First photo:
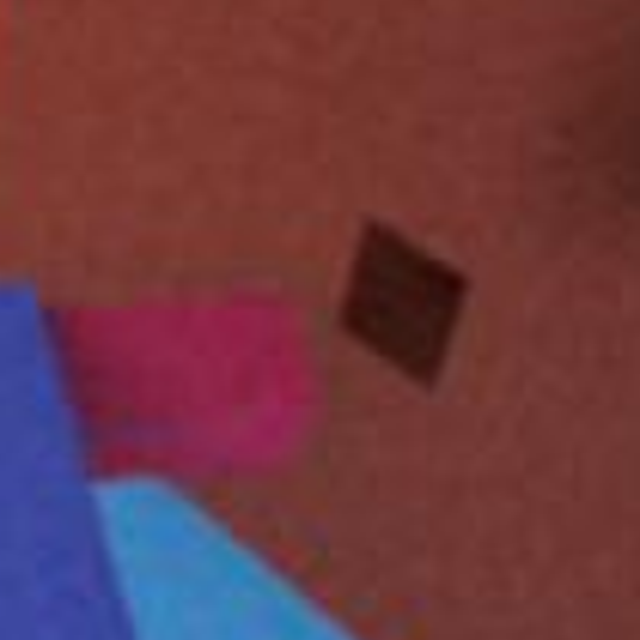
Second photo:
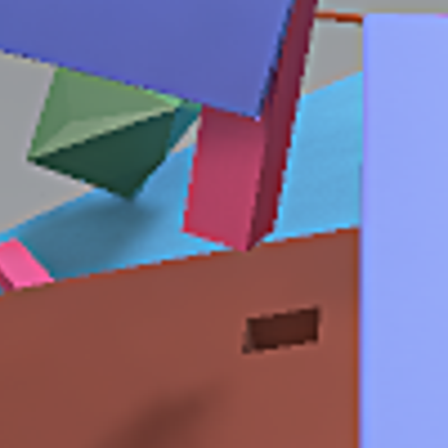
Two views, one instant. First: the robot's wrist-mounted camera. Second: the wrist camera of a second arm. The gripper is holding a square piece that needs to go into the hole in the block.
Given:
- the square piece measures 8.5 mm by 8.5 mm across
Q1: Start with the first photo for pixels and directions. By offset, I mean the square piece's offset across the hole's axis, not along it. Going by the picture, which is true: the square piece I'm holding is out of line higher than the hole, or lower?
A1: lower

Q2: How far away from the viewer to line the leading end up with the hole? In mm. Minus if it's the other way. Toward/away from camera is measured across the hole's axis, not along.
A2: +3

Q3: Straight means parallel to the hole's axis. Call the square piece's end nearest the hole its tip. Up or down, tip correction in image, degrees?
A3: Up 15°

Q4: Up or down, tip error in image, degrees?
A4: Down 15°

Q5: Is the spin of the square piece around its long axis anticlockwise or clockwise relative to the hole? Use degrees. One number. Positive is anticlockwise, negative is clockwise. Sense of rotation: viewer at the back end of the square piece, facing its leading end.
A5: -20

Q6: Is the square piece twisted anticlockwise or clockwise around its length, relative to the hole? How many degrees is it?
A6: 20 deg clockwise

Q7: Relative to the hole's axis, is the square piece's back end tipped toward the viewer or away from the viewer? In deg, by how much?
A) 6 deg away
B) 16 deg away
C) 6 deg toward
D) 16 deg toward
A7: B

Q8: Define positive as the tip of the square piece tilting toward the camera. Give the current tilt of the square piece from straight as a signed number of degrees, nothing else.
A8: 16

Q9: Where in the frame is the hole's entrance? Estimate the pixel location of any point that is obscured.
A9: [400, 304]

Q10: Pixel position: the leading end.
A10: [281, 382]

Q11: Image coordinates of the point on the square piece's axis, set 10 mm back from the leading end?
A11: [133, 391]

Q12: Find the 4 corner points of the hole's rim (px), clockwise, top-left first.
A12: [366, 215], [470, 279], [434, 394], [336, 327]

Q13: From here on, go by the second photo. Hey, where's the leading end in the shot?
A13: [228, 231]

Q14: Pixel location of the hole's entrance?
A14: [281, 329]

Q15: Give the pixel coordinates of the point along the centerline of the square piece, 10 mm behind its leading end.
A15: [241, 154]

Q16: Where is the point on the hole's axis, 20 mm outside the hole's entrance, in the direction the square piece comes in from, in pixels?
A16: [246, 183]

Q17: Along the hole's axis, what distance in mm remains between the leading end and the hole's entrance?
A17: 14 mm

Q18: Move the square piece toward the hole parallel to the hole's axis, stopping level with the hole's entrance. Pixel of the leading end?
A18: [254, 334]

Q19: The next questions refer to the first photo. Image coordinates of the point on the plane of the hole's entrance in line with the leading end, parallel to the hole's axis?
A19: [438, 328]
